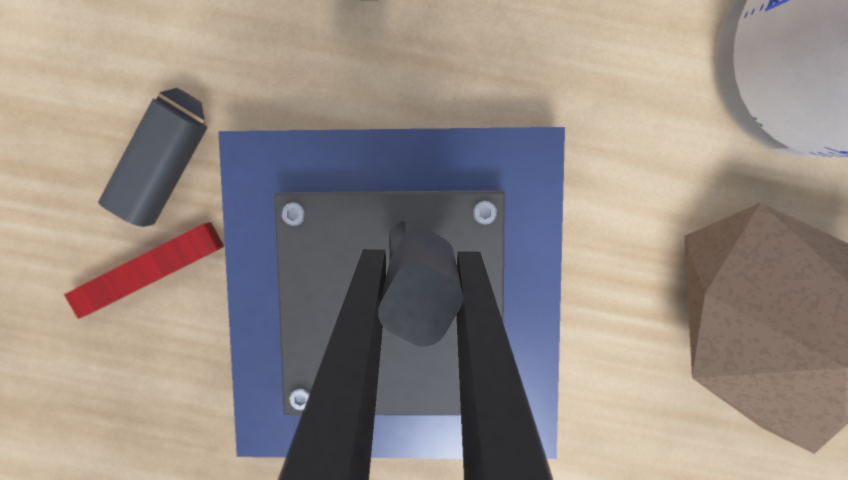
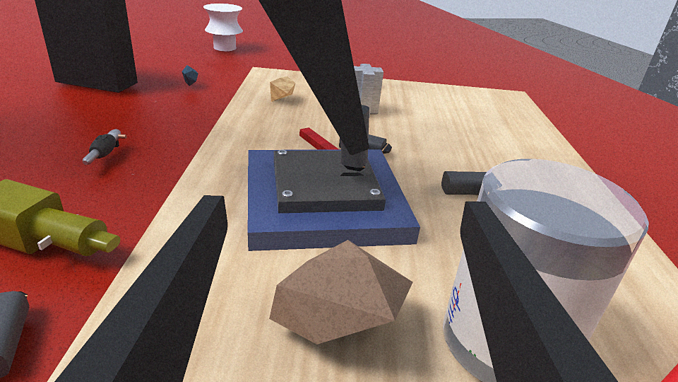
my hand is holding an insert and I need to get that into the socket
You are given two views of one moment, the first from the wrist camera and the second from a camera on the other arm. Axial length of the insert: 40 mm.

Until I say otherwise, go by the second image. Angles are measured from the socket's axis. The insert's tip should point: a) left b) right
a
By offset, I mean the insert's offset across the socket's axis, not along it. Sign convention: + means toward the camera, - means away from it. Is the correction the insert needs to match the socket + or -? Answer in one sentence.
The correction is -.
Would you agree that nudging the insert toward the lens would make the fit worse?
Yes
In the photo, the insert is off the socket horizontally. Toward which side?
The right side
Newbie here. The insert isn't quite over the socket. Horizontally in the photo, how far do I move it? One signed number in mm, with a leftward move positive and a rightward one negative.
+1.3 mm
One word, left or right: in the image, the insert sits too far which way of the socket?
right
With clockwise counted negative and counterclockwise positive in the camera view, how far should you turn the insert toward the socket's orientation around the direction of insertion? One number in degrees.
+29°
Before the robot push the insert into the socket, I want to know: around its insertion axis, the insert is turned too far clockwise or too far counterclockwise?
Too far clockwise
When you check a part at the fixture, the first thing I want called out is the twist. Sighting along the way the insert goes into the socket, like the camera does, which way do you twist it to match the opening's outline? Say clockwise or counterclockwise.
counterclockwise
